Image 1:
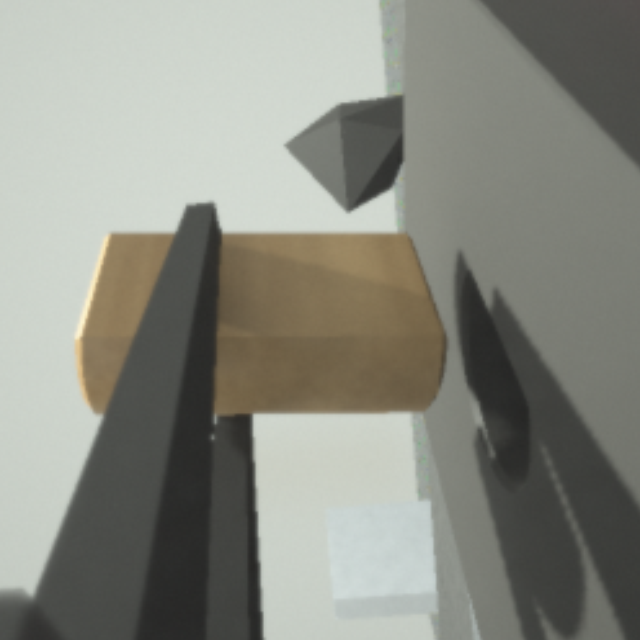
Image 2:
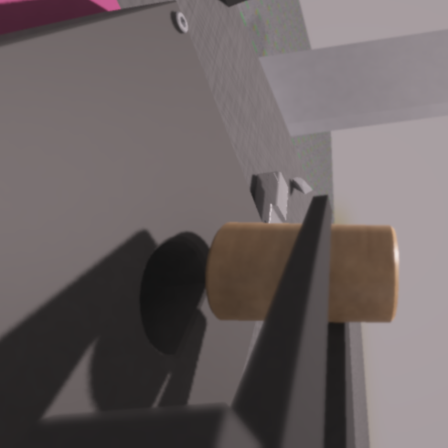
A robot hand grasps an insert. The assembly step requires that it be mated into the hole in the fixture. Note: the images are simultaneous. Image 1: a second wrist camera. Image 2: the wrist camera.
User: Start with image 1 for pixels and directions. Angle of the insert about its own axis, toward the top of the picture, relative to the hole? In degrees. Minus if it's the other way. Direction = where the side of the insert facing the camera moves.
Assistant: 0.3
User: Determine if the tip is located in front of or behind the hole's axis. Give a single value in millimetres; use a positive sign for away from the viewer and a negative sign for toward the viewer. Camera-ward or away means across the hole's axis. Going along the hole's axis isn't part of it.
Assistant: 4.8
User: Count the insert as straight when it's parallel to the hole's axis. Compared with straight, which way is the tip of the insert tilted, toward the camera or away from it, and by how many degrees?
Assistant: Away from the camera, 7.1°
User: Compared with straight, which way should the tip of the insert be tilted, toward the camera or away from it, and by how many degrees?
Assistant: Toward the camera, 7.1°
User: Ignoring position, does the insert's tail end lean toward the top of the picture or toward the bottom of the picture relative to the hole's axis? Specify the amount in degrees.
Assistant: 5.2° up
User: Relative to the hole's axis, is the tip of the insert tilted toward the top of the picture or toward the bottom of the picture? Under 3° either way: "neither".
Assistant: down
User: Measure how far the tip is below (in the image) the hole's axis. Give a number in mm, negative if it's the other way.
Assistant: -9.2
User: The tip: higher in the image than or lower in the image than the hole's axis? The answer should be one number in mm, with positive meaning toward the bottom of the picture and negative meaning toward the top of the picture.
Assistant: -9.2
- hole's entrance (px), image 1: [489, 375]
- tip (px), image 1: [420, 318]
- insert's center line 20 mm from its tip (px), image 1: [288, 318]
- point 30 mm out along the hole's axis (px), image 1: [277, 395]
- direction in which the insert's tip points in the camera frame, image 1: [1.00, 0.00, 0.03]
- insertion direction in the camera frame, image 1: [0.99, -0.11, -0.07]
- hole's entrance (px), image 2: [182, 294]
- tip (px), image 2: [224, 270]
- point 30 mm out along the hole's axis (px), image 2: [294, 283]
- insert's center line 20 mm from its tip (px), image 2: [294, 271]
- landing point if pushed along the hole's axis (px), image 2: [199, 272]
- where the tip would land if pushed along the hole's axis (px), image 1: [471, 313]
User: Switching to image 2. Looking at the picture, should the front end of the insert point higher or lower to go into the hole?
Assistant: lower
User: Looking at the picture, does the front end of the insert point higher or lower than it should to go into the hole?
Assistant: higher
